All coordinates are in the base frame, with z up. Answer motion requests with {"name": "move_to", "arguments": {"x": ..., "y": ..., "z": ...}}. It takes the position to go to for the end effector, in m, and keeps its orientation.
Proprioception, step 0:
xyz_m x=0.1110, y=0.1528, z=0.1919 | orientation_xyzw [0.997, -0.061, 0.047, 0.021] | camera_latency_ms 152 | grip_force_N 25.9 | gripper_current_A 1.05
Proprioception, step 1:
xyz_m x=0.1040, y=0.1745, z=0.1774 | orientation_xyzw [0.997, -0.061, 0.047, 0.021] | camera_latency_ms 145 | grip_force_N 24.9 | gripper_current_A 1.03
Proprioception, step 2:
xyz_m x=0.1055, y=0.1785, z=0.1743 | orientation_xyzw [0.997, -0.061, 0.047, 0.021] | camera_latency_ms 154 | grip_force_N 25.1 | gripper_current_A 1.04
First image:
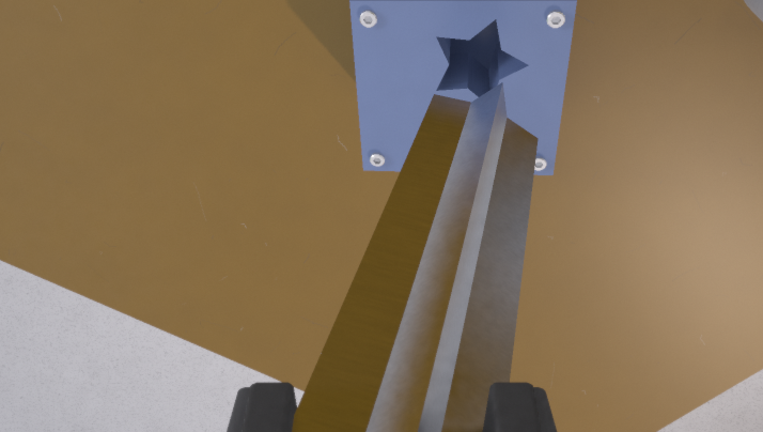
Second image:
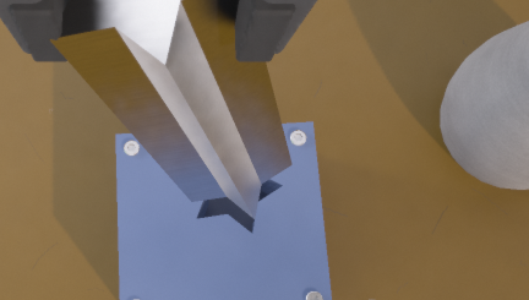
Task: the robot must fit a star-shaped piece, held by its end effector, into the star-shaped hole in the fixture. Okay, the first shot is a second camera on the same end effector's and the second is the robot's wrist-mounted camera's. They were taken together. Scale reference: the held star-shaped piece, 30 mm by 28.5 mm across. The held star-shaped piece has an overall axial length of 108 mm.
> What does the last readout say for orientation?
[0.997, -0.061, 0.047, 0.021]
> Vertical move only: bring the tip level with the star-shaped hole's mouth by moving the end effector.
{"name": "move_to", "arguments": {"x": 0.1055, "y": 0.1785, "z": 0.1379}}
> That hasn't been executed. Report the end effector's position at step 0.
x=0.1110, y=0.1528, z=0.1919
